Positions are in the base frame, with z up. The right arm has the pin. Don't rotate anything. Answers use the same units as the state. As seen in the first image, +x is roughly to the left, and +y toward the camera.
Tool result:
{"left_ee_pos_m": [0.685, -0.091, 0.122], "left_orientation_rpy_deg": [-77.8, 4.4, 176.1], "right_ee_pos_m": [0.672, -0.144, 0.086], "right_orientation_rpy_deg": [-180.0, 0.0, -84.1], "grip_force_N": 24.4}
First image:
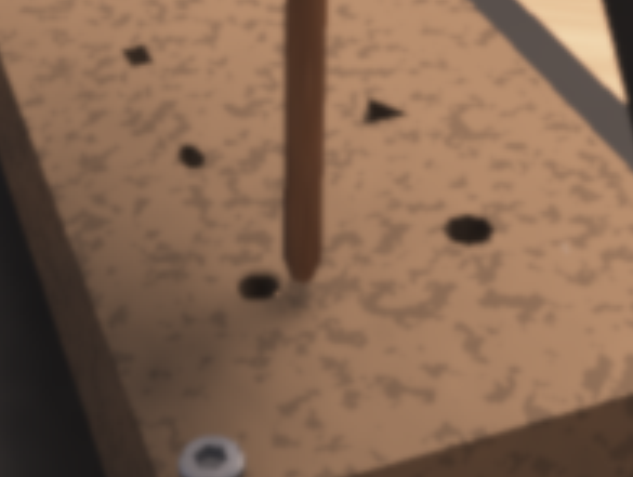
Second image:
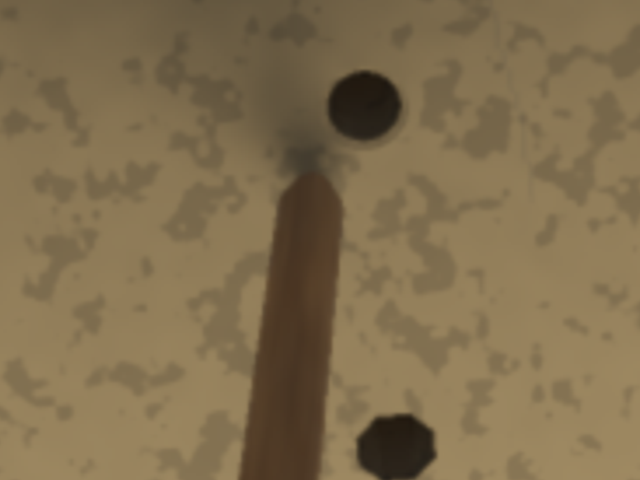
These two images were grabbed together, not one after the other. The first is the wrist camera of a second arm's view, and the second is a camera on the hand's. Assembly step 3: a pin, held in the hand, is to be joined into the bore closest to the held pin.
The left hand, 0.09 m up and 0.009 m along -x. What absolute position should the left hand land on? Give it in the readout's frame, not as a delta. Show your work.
Now at [0.685, -0.091, 0.122]
Move by [-0.009, 0.000, 0.090]
x: 0.685 - 0.009 = 0.676
y: -0.091 + 0.000 = -0.091
z: 0.122 + 0.090 = 0.212
Final answer: [0.676, -0.091, 0.212]

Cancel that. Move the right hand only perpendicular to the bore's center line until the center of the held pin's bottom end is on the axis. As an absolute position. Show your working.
Now at [0.672, -0.144, 0.086]
Move by [0.005, -0.003, 0.000]
x: 0.672 + 0.005 = 0.677
y: -0.144 - 0.003 = -0.147
z: 0.086 + 0.000 = 0.086
Final answer: [0.677, -0.147, 0.086]
